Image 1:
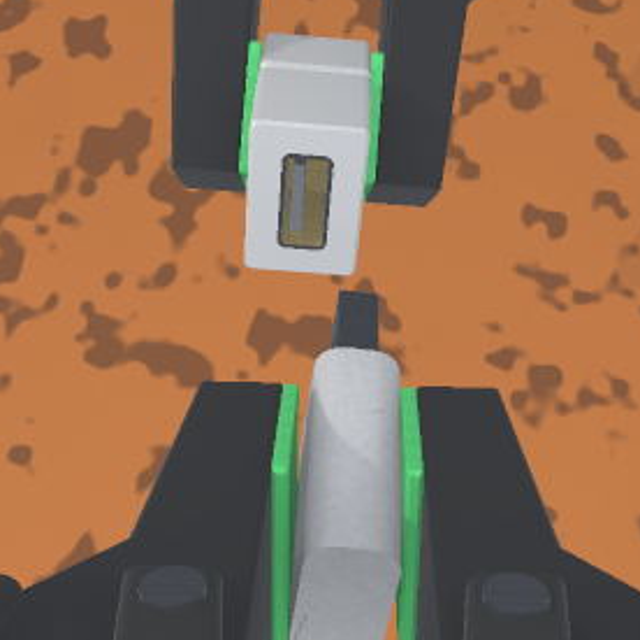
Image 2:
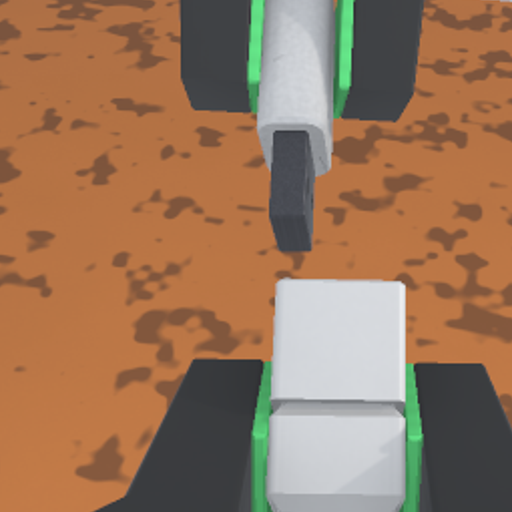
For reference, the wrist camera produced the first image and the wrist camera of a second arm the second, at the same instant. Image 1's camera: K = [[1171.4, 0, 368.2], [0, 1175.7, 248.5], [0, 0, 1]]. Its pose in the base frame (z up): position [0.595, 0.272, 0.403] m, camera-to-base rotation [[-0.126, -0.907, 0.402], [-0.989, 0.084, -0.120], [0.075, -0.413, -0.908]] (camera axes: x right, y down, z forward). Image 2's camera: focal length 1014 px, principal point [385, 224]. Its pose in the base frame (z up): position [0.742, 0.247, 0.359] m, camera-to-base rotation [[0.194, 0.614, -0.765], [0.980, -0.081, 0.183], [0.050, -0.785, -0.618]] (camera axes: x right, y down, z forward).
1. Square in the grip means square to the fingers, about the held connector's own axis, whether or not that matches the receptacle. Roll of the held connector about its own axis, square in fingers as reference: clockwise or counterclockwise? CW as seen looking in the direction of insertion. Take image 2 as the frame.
clockwise
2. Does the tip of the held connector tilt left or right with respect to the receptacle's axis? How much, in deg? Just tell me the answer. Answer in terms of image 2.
0°
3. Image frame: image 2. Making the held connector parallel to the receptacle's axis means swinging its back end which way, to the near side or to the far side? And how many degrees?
0°
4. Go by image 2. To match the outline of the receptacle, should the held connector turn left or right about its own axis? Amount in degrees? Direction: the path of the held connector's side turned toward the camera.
right, 3°
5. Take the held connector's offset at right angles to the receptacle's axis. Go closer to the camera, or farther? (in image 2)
Closer.
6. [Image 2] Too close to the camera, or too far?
Too far.
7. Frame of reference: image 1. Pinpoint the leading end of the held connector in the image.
[351, 331]
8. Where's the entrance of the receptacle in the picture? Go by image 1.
[304, 203]
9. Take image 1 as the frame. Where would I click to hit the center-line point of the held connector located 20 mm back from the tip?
[347, 460]
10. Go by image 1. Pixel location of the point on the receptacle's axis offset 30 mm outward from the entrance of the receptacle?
[289, 375]
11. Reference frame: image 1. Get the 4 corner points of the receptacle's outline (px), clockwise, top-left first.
[286, 157], [329, 160], [321, 246], [281, 243]
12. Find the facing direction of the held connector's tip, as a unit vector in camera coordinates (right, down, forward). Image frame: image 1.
[0.01, -0.59, 0.80]
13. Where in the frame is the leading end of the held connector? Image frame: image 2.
[291, 235]
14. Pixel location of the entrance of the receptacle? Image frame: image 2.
[340, 309]
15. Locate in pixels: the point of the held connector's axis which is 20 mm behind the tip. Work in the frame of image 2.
[297, 98]
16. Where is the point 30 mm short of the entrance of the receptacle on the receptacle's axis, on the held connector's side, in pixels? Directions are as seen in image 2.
[345, 84]
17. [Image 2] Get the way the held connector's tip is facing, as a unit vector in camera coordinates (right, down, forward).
[-0.01, 0.92, -0.39]
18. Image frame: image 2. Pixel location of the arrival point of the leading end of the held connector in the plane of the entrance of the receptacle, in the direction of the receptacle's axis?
[286, 329]
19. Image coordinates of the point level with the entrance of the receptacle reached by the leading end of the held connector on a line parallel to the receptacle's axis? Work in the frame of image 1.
[353, 264]
